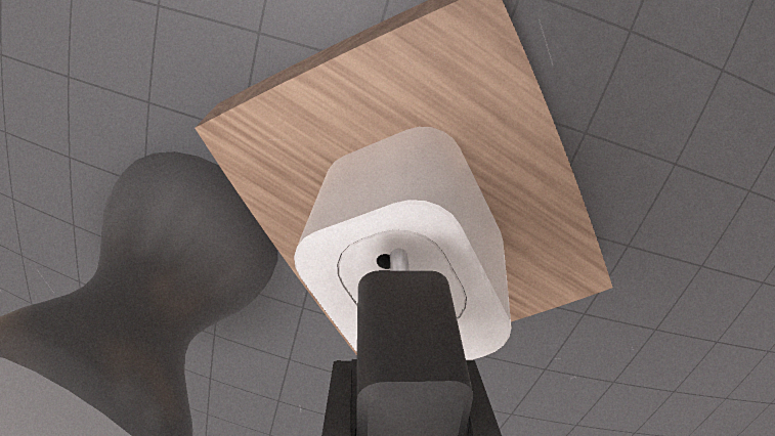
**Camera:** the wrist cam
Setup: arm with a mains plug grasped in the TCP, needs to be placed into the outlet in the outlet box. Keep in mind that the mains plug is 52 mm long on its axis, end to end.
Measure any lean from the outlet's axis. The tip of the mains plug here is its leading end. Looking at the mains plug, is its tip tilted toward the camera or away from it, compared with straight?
away

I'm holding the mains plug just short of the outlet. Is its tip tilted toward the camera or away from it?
Away from the camera.
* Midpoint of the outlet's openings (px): (402, 287)

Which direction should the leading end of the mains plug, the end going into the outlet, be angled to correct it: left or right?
right
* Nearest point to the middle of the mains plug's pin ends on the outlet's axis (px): (401, 294)
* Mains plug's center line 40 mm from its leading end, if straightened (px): (377, 412)

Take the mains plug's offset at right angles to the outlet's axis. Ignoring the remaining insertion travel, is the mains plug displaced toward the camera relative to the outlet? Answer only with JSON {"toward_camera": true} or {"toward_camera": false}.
{"toward_camera": true}

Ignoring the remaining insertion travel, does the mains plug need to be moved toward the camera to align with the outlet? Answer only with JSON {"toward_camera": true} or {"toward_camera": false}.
{"toward_camera": false}

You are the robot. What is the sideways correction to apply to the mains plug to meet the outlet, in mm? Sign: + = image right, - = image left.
+2 mm

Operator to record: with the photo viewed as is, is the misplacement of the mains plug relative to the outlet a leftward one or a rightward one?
Leftward
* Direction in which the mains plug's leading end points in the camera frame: [-0.03, -0.37, 0.93]
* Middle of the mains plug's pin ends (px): (396, 285)

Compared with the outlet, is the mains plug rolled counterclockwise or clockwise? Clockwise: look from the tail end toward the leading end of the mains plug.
Clockwise

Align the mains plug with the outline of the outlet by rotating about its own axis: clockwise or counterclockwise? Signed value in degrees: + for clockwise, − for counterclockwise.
-29.2
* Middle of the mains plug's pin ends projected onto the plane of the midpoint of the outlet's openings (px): (397, 278)

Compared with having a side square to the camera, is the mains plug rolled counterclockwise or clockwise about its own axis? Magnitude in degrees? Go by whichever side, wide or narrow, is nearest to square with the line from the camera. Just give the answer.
Clockwise, 6.9°
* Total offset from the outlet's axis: 3 mm
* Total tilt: 9.8°
